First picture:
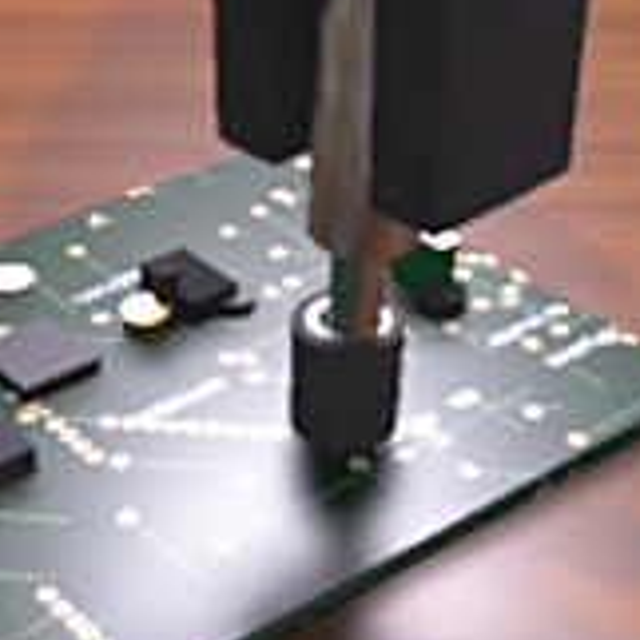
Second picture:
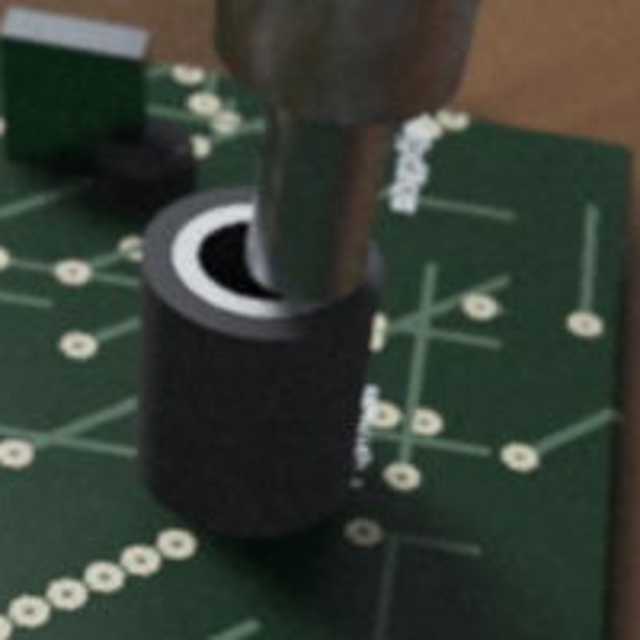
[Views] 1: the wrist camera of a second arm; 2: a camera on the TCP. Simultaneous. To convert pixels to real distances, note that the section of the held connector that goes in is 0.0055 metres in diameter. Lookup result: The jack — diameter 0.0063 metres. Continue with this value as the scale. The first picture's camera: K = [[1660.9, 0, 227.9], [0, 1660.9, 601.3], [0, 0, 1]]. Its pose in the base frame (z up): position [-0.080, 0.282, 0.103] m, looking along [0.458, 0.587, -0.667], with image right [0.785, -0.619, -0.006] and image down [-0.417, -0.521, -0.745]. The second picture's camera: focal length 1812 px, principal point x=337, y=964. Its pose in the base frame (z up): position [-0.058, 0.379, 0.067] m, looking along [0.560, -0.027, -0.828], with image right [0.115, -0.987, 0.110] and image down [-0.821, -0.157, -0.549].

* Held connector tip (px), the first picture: x=353, y=329
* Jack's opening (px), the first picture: x=348, y=319
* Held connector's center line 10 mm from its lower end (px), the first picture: x=361, y=239
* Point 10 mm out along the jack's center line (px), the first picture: x=353, y=227
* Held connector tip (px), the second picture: x=303, y=278
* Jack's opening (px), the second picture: x=262, y=260
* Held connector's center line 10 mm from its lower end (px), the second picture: x=335, y=73
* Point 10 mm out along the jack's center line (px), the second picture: x=280, y=53
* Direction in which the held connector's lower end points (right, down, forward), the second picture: [-0.15, 0.55, 0.82]
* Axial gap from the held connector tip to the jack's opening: 0 mm
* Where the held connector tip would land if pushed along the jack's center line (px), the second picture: x=302, y=282
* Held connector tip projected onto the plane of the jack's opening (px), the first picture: x=353, y=331
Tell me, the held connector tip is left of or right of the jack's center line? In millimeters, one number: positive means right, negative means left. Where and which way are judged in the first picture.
1
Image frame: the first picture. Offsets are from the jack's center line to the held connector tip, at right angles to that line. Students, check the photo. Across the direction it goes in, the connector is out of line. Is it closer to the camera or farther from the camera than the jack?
Closer
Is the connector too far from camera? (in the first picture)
No
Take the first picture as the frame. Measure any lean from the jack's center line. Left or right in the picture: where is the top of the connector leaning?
Right
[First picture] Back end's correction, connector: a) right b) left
b
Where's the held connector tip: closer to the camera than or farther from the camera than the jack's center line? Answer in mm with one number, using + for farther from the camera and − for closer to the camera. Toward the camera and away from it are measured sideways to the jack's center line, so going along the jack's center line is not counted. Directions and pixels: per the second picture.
-1
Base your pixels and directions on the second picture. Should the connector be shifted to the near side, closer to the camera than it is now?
No
